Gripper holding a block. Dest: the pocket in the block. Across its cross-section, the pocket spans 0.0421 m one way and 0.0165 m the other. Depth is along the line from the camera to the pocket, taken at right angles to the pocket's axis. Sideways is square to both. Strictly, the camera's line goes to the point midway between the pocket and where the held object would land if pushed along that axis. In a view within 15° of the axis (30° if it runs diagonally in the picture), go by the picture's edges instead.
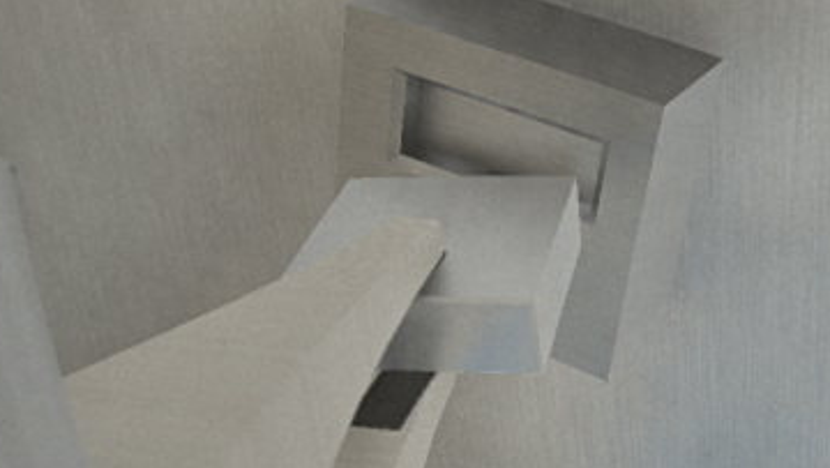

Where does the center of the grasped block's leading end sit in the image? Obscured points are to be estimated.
[465, 209]
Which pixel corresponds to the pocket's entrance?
[490, 152]
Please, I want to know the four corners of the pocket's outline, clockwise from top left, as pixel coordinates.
[400, 80], [598, 148], [583, 228], [394, 157]
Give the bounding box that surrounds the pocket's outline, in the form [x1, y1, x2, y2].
[394, 80, 598, 228]
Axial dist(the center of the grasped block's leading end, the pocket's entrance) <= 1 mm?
No
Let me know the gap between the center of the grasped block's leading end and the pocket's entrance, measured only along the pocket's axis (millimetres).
23.7
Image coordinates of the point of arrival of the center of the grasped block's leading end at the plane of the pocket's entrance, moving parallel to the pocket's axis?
[533, 157]
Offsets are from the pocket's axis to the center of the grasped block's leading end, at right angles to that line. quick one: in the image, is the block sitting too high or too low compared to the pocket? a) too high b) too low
b
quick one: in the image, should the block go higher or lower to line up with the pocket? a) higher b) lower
a
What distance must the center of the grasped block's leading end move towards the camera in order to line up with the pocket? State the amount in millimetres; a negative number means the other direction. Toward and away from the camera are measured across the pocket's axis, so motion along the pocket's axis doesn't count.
-7.5
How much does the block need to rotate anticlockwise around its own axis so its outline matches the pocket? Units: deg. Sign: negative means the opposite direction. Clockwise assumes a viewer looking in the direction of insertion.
-12
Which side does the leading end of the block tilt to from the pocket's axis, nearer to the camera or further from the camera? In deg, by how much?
11° further
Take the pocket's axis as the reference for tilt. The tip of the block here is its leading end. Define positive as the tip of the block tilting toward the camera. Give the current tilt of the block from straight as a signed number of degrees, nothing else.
-11
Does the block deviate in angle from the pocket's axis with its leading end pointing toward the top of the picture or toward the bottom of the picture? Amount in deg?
13° up
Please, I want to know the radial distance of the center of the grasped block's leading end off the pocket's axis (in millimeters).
9.3
